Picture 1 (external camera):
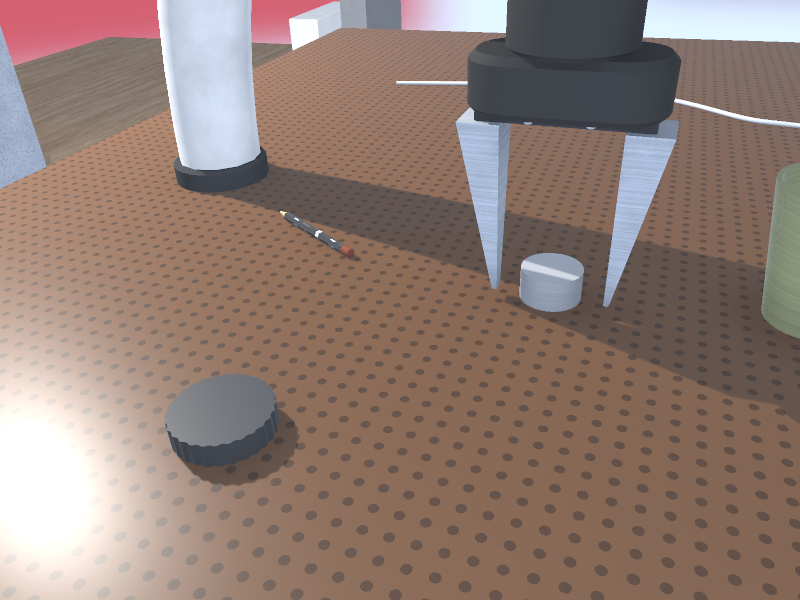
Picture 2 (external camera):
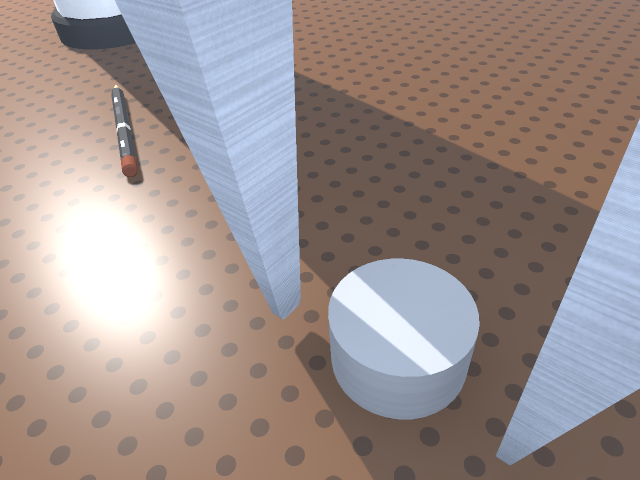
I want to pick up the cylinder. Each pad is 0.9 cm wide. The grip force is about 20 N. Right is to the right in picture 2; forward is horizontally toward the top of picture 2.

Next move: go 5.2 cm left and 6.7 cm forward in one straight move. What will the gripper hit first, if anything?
The cylinder
